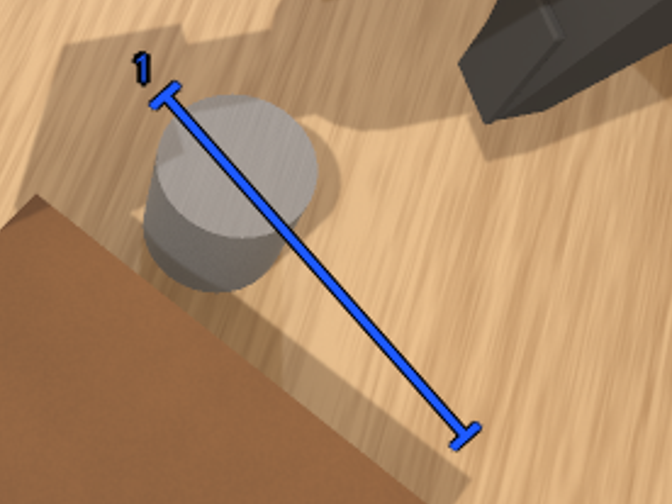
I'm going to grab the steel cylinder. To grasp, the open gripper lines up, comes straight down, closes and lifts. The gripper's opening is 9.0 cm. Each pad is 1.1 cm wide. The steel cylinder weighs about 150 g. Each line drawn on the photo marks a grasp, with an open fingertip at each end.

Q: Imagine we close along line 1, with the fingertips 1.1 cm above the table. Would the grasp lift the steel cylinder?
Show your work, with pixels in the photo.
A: Open fingertips: [165, 95] and [465, 436]
Way in: clear.
The fingers overlap it by 1.7 cm from their tips.
Width at the pads: 2.9 cm
Once gripped, the pads press on it about 5° from head-on.
Weight: about 150 g
Center of mass: [223, 198], 0.7 cm horizontally from the middle of where it's gripped
The pads can hold that.
Answer: Yes.
